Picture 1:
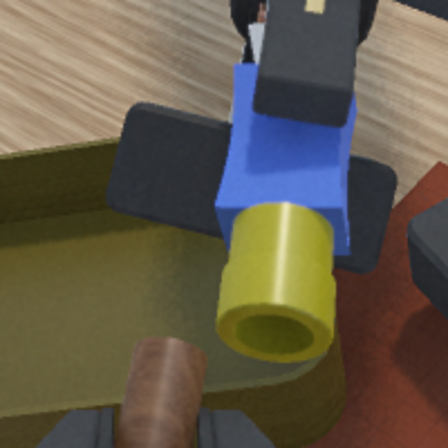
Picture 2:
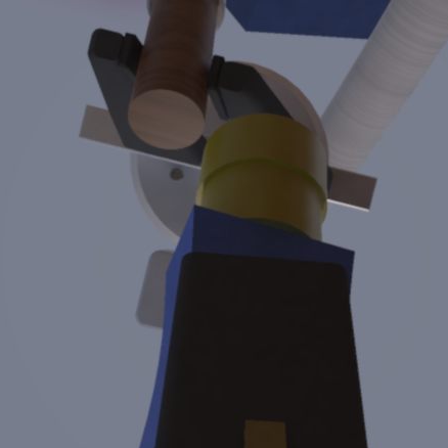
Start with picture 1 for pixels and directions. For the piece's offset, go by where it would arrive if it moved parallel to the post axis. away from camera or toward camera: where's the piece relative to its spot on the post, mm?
toward camera, 1 mm

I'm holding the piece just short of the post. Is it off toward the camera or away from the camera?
It's off toward the camera.

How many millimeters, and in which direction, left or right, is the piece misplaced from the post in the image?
15 mm, right

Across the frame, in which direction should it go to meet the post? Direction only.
left

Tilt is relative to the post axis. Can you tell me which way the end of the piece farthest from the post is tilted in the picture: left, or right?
Left

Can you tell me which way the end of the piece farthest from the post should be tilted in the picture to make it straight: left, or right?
Right

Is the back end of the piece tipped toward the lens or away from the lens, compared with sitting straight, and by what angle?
Away from the lens, 2°

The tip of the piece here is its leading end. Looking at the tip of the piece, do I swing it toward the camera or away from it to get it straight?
Away

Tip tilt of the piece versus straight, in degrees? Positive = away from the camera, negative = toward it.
-2°
